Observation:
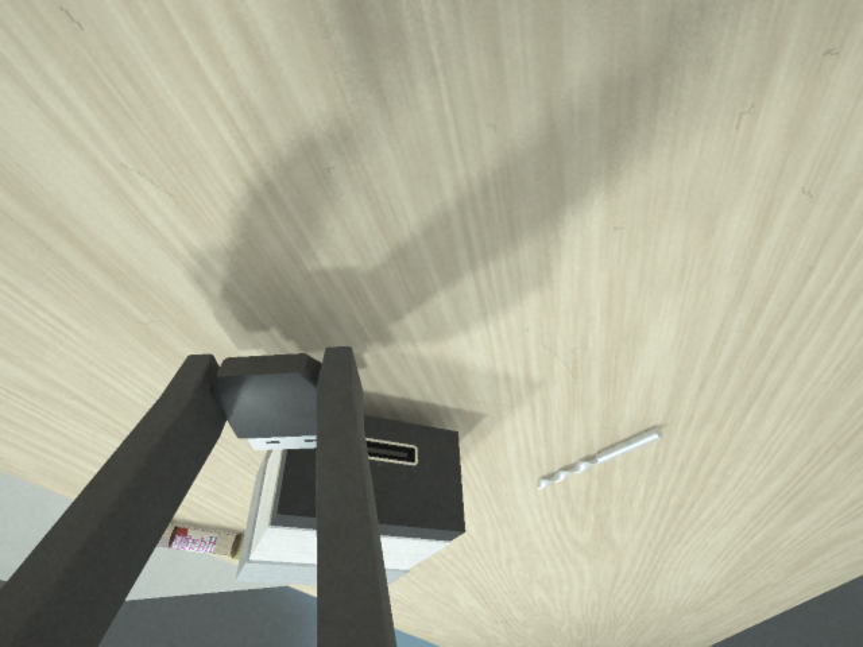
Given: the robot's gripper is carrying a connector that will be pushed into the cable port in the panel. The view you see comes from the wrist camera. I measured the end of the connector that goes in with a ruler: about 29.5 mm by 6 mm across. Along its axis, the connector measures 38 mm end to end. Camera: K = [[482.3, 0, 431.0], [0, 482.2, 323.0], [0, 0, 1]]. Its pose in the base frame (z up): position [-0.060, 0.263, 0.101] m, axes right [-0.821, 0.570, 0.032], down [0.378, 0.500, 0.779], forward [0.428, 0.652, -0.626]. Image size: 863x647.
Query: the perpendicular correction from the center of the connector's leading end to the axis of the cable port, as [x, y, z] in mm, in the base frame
[-17.2, 28.3, -6.6]

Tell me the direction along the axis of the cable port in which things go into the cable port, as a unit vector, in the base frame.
[0.85, 0.52, 0.00]

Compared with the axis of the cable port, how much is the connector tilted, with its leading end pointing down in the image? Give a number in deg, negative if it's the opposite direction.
8

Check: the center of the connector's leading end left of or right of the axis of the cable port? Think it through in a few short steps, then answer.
Leading end at (297, 441), cable port at (379, 450)
Gap along the axis ≈ 11.2 mm
Pushed straight in, it lands at (291, 454)
Its miss has a component of 87.3 px left
Scale that way ≈ 2.66 px/mm
Offset = 87.3 / 2.66 = 32.8 mm
Answer: left

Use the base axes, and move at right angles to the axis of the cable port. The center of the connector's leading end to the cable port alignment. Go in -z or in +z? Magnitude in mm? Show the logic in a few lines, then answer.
Move right ≈ 32.8 mm, along [-0.52, 0.85, 0.04]
Move down in the image ≈ -7.7 mm, along [0.02, -0.03, 1.00]
z: 32.8 × 0.04 + -7.7 × 1.0 = -6.4 mm
Answer: -z, 6.4 mm

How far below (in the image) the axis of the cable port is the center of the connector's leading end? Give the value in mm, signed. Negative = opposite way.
7.7

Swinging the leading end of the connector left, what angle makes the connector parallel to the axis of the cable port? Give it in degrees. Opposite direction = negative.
28

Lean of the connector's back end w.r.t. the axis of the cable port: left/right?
left
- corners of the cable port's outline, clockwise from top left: (342, 436), (415, 448), (415, 463), (341, 452)
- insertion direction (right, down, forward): [-0.40, 0.58, 0.71]
